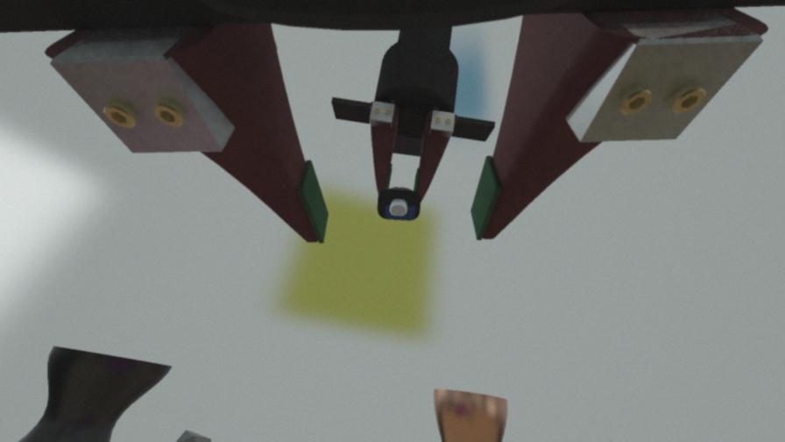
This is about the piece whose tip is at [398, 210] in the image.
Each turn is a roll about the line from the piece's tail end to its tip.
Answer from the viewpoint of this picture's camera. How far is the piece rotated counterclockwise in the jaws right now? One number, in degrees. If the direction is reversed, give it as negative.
6

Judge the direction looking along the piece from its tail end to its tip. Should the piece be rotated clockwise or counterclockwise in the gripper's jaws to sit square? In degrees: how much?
6° counterclockwise

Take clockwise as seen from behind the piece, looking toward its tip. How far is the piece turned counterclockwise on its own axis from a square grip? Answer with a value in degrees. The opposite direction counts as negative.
-6

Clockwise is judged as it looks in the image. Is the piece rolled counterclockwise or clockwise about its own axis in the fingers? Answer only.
counterclockwise
